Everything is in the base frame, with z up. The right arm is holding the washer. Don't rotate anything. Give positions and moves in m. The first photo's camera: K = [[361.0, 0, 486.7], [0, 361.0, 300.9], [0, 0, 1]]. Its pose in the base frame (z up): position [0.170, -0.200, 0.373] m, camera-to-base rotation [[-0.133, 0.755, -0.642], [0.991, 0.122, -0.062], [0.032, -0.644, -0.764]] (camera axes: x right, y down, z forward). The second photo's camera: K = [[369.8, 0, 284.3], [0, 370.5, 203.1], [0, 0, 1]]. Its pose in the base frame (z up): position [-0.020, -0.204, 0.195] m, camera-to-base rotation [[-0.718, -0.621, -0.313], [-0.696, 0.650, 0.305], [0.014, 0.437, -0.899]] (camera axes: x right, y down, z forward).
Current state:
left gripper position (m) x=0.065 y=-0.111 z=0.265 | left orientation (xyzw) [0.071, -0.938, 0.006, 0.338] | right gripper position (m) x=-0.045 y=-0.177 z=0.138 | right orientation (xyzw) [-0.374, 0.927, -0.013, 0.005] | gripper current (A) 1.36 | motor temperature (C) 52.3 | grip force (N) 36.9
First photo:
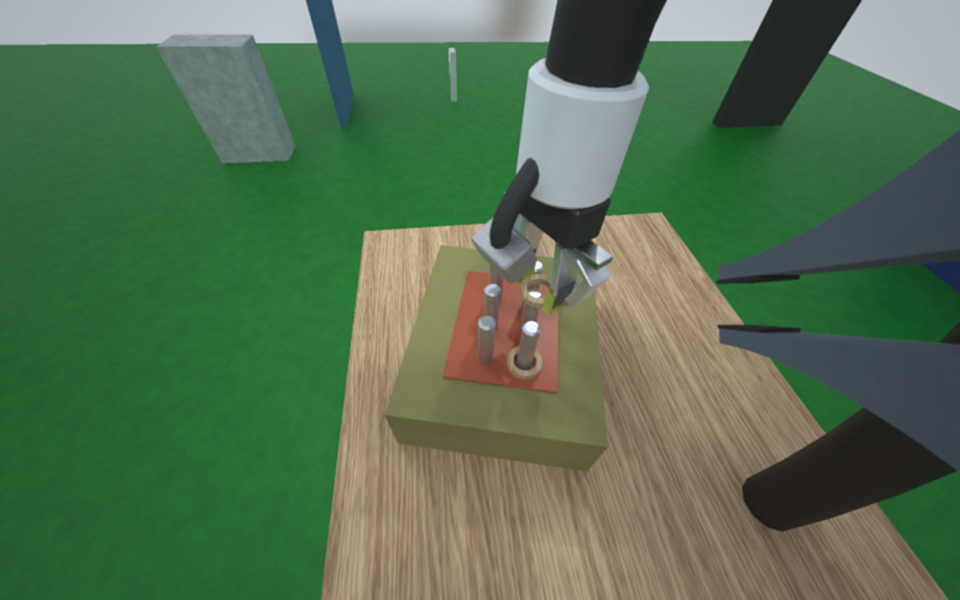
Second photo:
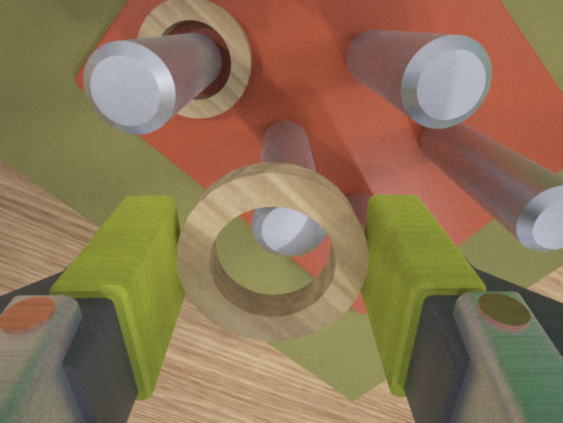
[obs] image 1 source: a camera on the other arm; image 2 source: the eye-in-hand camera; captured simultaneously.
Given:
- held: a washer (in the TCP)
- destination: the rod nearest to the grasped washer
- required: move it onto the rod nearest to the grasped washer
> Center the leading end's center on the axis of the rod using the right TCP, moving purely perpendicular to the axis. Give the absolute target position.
x=-0.046 y=-0.181 z=0.138
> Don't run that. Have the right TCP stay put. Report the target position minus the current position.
x=0.000 y=0.000 z=0.000
